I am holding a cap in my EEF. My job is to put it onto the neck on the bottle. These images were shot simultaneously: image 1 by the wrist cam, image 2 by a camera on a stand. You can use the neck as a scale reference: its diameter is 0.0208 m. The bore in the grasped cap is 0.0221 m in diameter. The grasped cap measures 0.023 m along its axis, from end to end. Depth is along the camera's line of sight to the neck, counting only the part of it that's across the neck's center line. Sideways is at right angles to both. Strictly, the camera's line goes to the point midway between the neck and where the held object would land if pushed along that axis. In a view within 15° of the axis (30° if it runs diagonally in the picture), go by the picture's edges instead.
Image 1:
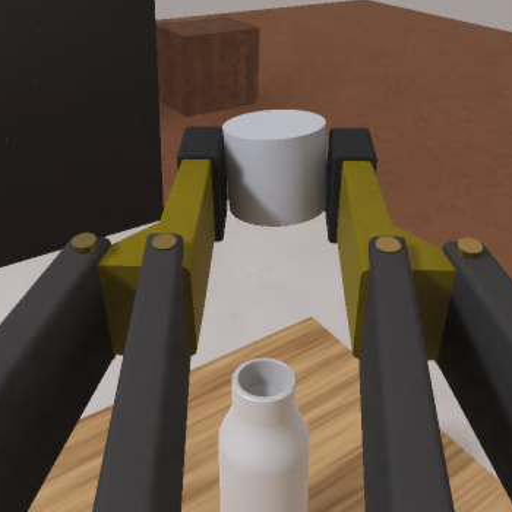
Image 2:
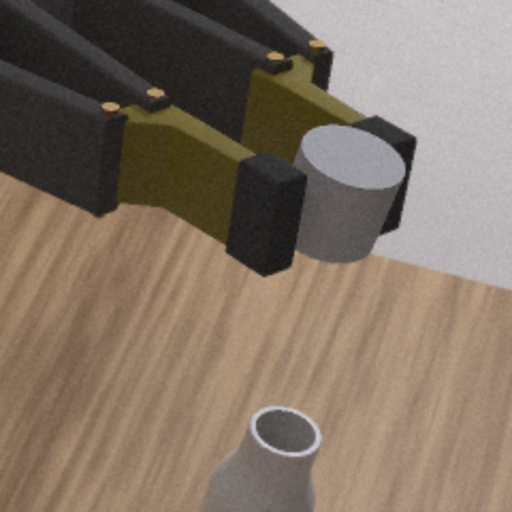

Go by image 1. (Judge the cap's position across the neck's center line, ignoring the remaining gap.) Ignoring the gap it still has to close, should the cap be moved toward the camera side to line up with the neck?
No

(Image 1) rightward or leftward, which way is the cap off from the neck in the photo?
rightward

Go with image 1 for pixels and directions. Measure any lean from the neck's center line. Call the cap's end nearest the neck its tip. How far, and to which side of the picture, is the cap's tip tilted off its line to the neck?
4° to the right

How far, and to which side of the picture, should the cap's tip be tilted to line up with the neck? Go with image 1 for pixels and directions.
4° to the left
